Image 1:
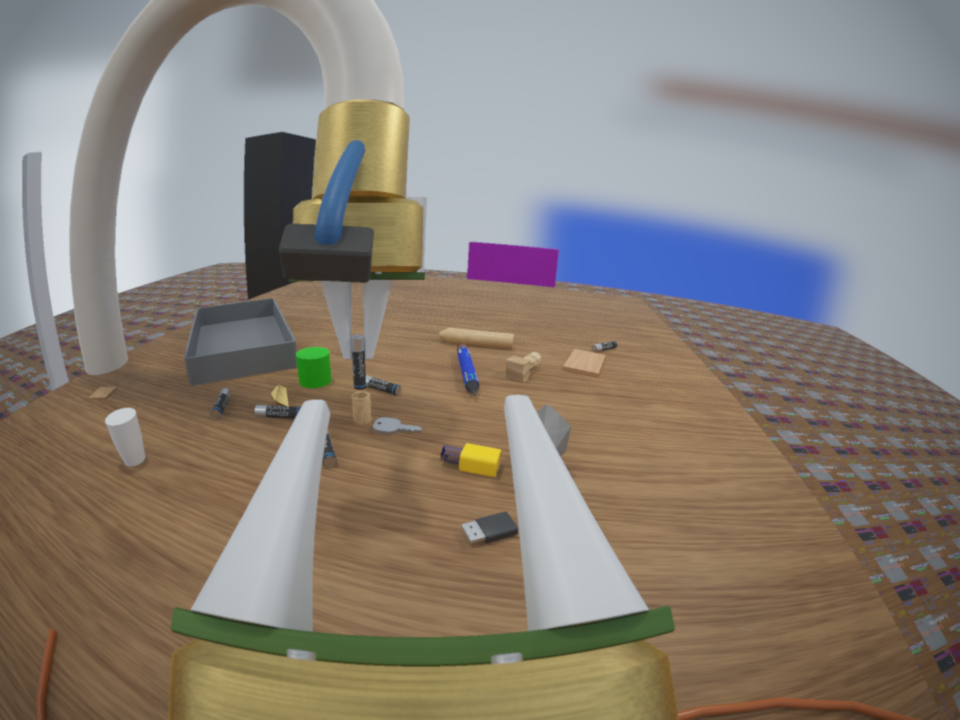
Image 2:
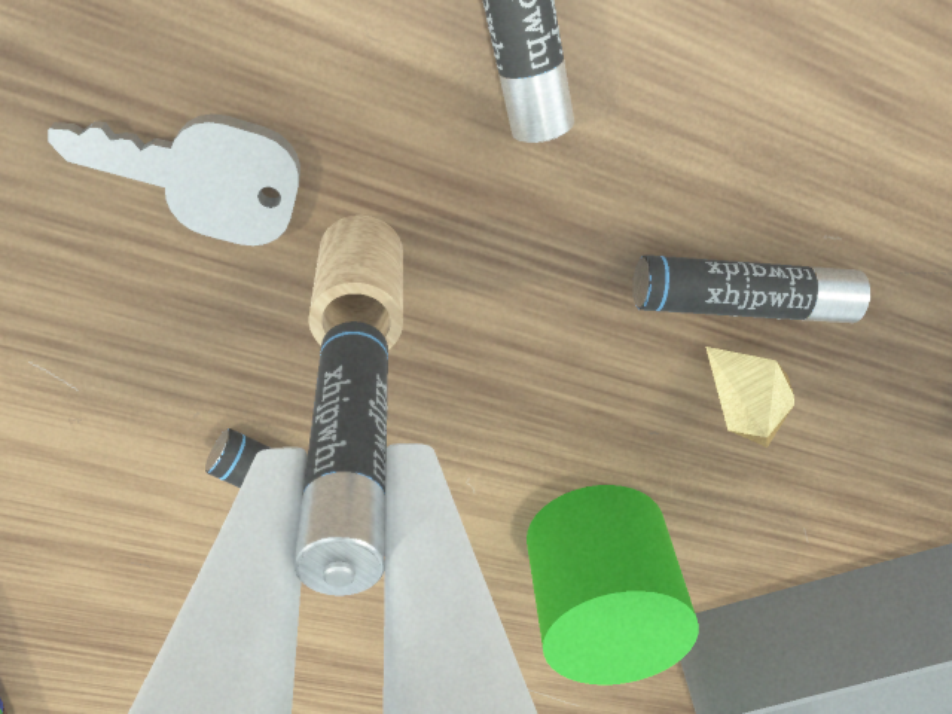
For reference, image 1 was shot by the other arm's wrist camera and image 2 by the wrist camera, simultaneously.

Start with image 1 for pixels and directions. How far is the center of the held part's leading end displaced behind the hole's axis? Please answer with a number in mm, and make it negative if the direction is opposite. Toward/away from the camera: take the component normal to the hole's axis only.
0

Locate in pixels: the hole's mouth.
(360, 395)

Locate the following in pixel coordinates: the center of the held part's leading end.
(360, 387)

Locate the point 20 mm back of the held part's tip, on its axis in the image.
(358, 365)

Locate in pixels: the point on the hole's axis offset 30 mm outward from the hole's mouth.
(358, 361)

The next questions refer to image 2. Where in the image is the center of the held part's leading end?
(354, 347)

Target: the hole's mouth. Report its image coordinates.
(356, 322)

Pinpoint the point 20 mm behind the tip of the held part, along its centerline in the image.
(349, 432)

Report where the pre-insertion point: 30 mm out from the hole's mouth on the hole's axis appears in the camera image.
(346, 446)

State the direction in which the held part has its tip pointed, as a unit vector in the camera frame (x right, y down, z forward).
[-0.08, -0.61, 0.79]

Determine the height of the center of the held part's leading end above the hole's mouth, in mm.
7 mm

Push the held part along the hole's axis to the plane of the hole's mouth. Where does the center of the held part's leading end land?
(356, 322)

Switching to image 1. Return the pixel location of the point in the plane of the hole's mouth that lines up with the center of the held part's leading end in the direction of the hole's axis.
(360, 395)

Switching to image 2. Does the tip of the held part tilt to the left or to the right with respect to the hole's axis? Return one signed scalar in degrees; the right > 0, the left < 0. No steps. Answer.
0
